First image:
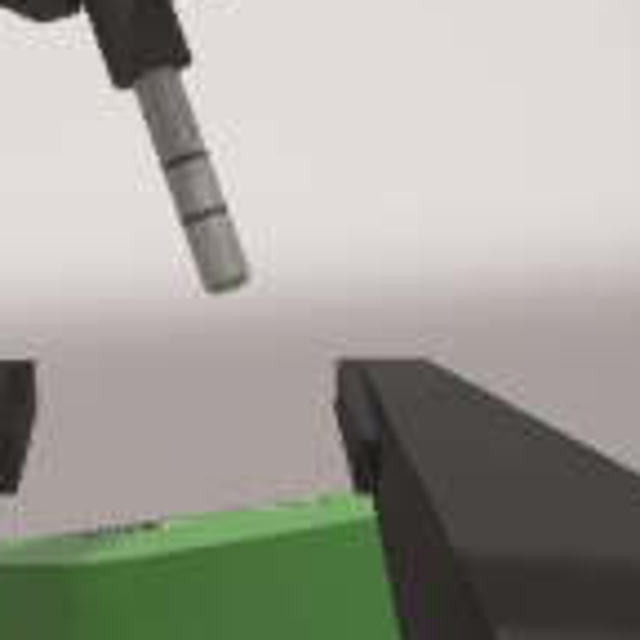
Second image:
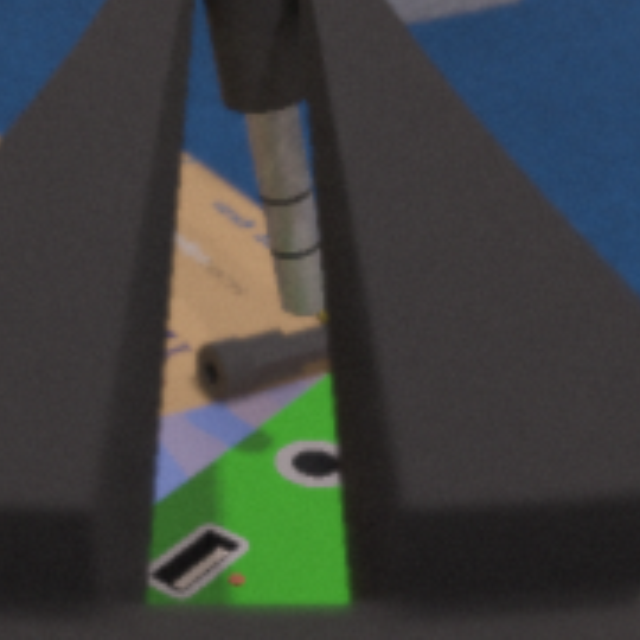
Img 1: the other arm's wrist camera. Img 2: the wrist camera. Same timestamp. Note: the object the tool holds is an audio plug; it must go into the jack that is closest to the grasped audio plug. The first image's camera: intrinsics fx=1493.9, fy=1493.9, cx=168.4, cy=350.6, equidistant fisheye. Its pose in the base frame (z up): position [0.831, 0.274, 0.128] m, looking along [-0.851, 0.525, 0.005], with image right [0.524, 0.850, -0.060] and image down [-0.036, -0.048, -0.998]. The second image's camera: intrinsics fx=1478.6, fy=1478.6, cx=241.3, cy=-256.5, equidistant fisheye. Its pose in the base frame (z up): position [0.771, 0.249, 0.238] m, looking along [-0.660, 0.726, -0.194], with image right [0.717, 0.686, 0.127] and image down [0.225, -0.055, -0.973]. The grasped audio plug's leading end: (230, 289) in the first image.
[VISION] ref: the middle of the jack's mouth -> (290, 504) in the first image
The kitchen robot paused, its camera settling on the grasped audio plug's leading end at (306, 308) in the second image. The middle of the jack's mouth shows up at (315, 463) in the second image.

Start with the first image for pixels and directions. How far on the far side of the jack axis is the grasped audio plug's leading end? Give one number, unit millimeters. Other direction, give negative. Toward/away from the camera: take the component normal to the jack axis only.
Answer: -3.1

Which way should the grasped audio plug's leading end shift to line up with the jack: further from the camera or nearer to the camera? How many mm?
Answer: Further, 3.1 mm

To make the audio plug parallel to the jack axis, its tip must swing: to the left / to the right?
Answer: Left
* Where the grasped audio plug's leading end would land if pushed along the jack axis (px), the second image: (288, 479)
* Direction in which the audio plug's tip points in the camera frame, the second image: [0.17, 0.98, 0.15]
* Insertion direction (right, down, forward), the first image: [0.11, 0.99, -0.06]
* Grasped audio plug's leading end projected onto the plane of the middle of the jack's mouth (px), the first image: (254, 510)
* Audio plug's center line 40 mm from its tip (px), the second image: (254, 16)
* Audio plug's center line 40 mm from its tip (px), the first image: (128, 4)
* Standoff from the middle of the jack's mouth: 27.7 mm

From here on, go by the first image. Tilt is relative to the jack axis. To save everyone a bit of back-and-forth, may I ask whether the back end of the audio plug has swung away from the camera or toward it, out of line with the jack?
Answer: Away

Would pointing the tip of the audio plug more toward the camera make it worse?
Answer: Yes
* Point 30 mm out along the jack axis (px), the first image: (264, 269)

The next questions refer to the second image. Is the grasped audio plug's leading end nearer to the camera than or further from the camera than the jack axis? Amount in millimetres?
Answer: Nearer, 4.3 mm
